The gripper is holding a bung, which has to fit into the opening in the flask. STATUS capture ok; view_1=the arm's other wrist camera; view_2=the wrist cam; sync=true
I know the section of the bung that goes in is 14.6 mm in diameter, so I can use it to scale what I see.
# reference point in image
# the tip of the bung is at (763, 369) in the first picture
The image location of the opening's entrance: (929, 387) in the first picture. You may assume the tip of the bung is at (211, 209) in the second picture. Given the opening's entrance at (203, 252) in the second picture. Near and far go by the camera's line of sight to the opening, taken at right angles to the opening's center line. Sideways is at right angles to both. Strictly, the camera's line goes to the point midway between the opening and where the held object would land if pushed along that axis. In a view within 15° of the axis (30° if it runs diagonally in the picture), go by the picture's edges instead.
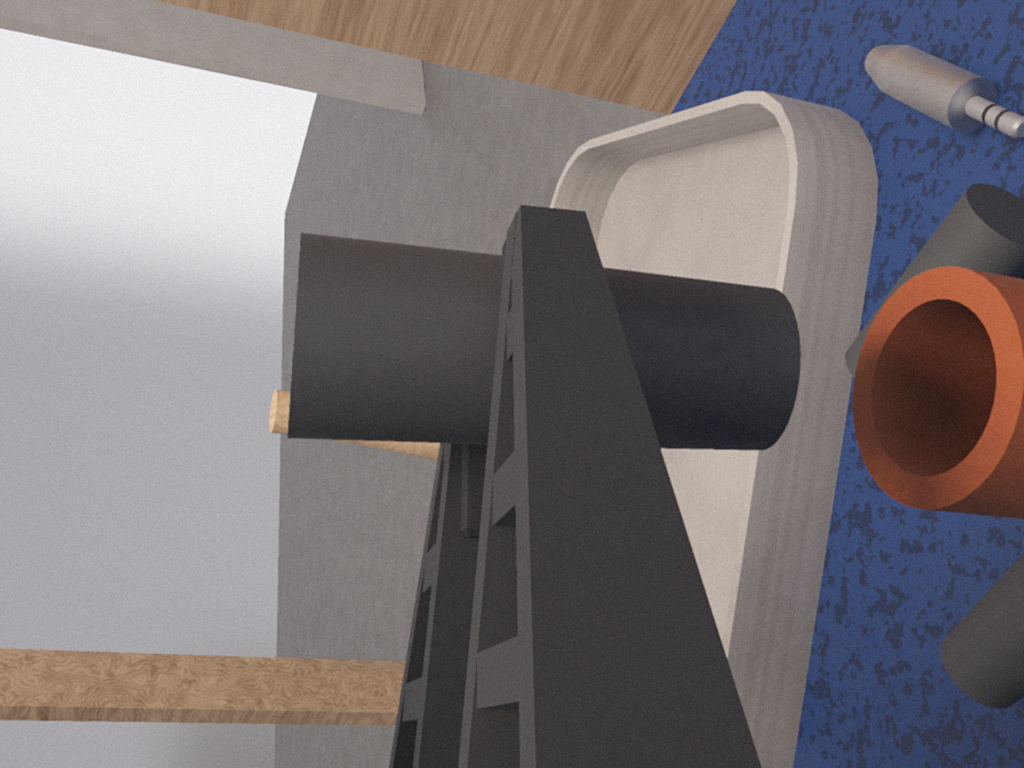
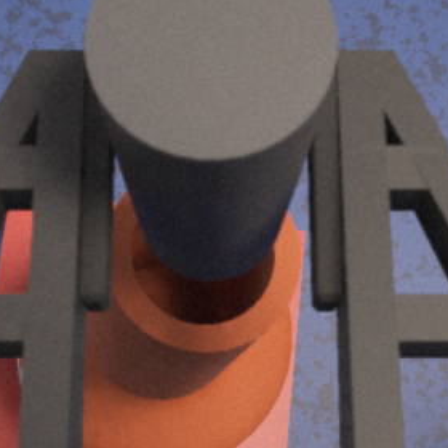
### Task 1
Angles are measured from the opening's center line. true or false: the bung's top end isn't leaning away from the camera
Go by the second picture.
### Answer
true

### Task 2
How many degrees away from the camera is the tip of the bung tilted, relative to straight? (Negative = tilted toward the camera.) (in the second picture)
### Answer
5°

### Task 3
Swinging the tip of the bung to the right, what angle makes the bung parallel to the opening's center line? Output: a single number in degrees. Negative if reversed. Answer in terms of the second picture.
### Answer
-7

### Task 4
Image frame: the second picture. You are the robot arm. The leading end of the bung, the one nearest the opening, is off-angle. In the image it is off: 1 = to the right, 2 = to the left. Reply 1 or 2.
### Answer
1
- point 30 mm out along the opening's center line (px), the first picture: (611, 342)
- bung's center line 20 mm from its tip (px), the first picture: (525, 352)
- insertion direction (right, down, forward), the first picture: [0.94, 0.12, 0.33]
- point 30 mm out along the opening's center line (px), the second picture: (257, 161)
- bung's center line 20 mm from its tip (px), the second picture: (211, 137)
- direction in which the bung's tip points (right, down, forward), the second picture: [0.00, 0.31, 0.95]
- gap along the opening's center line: 15.5 mm
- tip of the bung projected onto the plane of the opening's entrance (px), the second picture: (188, 250)
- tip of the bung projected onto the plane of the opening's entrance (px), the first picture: (916, 390)

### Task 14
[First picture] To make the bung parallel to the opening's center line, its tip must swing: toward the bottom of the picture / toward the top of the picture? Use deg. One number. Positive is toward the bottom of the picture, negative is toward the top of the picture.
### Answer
4

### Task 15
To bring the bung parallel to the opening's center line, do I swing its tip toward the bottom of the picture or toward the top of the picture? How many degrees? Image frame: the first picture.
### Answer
4° down
